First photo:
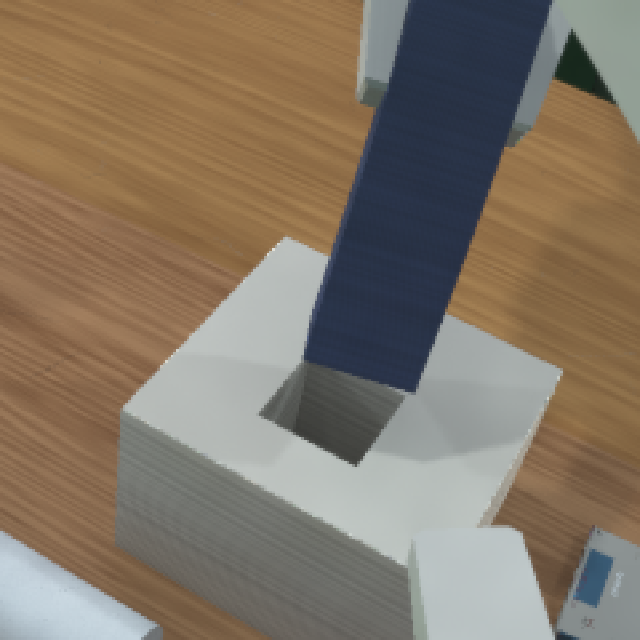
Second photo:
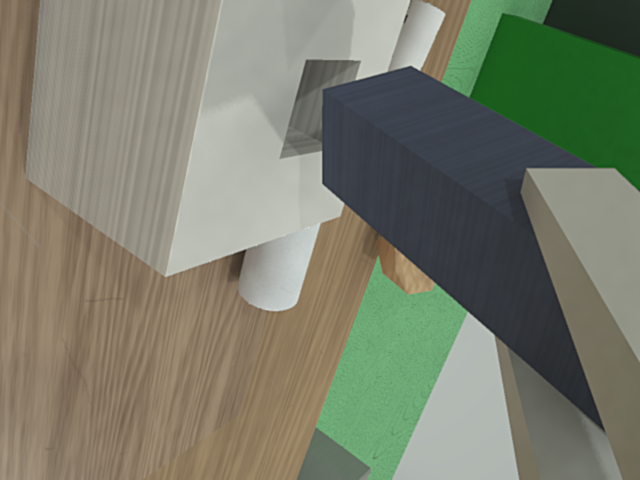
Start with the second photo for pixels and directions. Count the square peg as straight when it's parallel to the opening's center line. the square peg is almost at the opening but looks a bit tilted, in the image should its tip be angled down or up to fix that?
its tip should be angled down.
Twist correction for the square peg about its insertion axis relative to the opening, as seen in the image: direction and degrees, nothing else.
clockwise 20°
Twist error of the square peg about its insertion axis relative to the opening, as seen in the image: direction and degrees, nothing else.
counterclockwise 20°
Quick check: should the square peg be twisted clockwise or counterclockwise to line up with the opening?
clockwise
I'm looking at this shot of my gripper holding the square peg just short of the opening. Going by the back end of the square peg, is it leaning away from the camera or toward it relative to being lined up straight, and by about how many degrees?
Toward the camera, 19°
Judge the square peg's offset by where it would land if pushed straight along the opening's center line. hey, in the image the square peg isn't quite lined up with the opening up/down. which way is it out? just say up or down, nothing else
up
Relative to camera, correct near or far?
Far
